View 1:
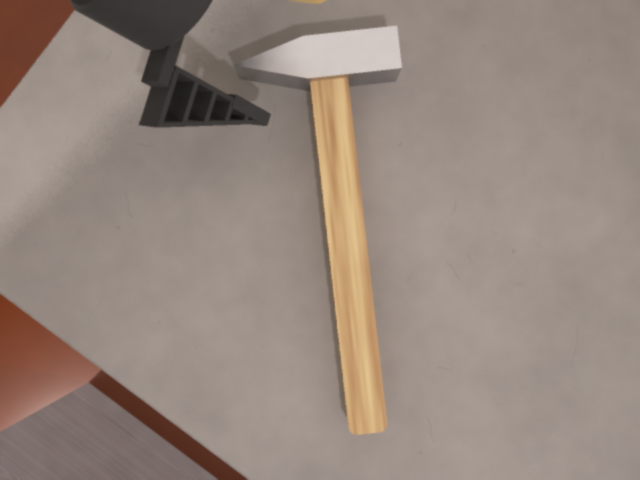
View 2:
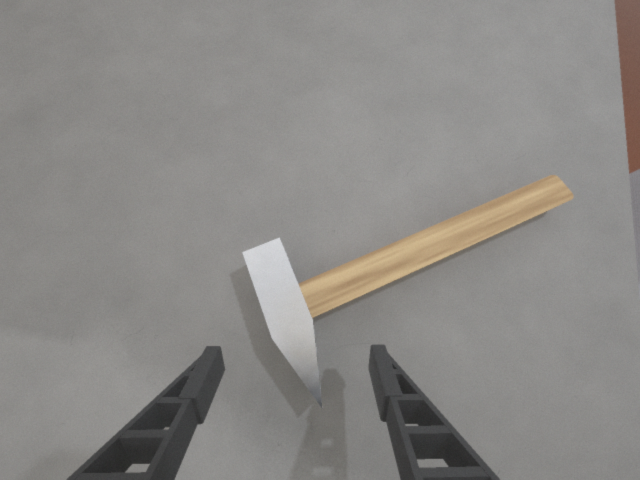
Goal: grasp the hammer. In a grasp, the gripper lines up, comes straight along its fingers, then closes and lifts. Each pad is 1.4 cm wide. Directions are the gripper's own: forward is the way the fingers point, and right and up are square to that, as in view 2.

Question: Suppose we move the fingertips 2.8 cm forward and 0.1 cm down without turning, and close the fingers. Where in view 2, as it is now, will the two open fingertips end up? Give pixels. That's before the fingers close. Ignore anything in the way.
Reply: (240, 322) and (359, 321)

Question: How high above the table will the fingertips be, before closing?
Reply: 1.3 cm

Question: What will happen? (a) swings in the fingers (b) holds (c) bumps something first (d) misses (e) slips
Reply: b

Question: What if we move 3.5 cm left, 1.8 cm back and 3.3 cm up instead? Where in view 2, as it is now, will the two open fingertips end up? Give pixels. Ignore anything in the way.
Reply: (103, 333) and (296, 331)
